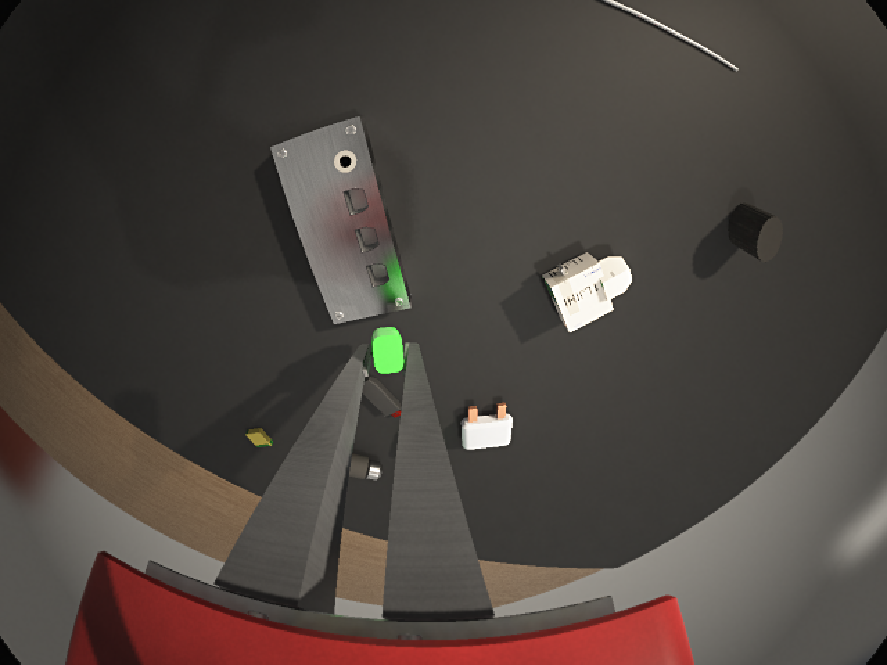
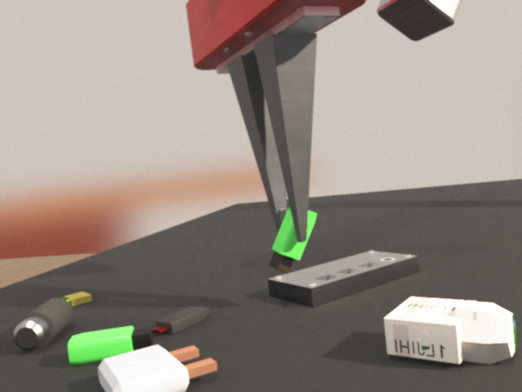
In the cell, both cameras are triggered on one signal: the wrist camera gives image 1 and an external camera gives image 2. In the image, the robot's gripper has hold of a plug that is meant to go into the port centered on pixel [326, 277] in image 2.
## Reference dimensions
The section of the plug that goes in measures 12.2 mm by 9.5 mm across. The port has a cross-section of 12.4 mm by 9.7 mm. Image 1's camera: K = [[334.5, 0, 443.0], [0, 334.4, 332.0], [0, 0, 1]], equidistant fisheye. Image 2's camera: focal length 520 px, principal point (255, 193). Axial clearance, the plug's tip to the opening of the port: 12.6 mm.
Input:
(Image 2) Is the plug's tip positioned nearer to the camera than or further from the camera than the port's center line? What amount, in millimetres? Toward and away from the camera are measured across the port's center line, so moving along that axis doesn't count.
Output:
nearer, 18.4 mm
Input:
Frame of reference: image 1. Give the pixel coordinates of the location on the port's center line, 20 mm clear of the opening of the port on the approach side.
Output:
(373, 291)
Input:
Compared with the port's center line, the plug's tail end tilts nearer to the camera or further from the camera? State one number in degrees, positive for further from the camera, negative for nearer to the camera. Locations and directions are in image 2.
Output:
+6
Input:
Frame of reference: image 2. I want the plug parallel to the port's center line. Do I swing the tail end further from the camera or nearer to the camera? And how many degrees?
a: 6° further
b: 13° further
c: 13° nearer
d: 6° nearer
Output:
d
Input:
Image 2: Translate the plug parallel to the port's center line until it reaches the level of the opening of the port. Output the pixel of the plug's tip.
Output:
(281, 288)
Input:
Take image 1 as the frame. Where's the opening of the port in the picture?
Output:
(378, 274)
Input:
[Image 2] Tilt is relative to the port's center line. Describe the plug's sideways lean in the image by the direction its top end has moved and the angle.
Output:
Right, 28°
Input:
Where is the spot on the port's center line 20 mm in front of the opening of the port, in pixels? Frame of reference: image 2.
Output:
(323, 248)
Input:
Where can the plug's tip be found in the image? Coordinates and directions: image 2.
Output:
(279, 269)
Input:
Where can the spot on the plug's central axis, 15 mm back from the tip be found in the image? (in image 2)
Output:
(288, 248)
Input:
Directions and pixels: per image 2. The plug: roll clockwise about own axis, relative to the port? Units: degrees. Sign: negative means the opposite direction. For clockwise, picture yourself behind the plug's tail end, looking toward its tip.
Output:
+10
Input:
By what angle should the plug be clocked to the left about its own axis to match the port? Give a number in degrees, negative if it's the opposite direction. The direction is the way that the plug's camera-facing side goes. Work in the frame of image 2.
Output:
-10
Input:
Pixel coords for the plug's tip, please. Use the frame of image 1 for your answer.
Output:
(386, 341)
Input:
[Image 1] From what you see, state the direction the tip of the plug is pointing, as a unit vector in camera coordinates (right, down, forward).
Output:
[-0.19, -0.10, 0.98]
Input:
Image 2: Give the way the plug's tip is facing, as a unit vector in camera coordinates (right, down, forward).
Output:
[-0.37, 0.93, 0.00]
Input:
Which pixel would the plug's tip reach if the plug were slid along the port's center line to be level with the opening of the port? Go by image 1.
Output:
(387, 329)
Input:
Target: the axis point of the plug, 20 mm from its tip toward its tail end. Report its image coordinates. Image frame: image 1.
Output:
(386, 346)
